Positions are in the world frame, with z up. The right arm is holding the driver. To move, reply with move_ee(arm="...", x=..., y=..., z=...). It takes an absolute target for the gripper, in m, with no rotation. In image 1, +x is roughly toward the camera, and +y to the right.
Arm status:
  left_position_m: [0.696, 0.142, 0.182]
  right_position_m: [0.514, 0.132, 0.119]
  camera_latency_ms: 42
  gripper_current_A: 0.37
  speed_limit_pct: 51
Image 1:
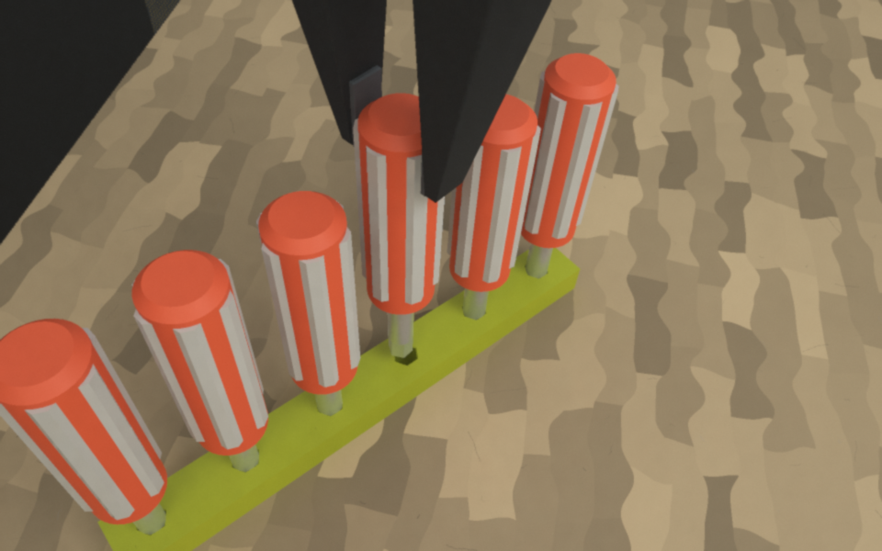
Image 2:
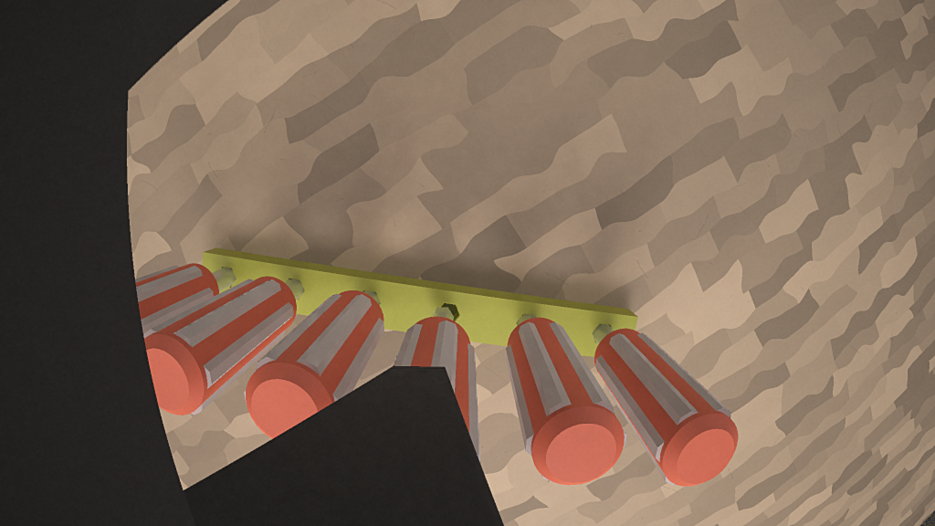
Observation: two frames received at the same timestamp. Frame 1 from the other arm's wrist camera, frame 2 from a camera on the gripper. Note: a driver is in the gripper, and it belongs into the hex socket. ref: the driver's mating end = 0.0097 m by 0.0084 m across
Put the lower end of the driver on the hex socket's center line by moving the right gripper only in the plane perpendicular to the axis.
move_ee(arm="right", x=0.513, y=0.134, z=0.119)
